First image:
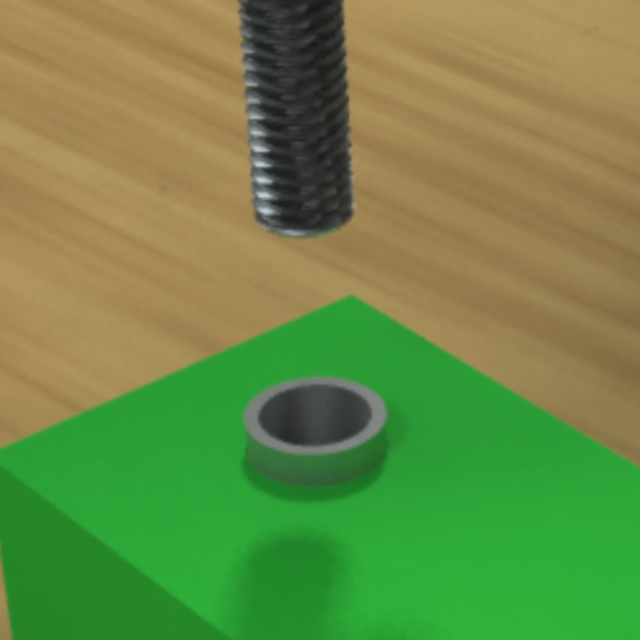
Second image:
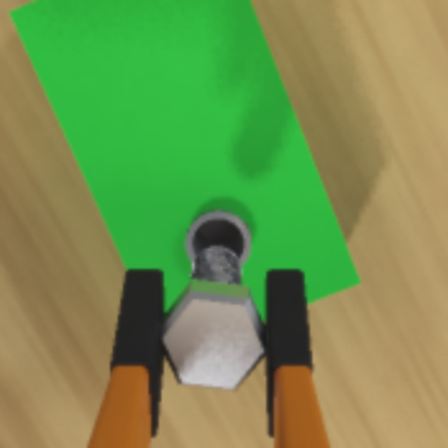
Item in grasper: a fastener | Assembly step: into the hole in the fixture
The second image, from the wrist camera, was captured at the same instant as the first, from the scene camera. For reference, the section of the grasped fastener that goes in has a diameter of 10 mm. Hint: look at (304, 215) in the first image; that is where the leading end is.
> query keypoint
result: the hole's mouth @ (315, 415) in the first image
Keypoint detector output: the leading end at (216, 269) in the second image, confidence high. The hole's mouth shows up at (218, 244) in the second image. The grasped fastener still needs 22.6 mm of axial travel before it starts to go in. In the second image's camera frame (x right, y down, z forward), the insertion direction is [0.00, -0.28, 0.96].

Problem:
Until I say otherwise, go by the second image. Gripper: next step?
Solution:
It's lined up and straight, so guide it straight in.
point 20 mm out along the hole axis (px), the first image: (305, 240)
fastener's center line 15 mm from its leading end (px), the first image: (295, 72)
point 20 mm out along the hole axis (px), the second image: (216, 266)
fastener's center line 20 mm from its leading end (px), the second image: (215, 298)
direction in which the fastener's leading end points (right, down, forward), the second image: [-0.01, -0.29, 0.96]
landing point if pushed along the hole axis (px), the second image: (218, 244)
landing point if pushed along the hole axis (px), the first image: (315, 414)
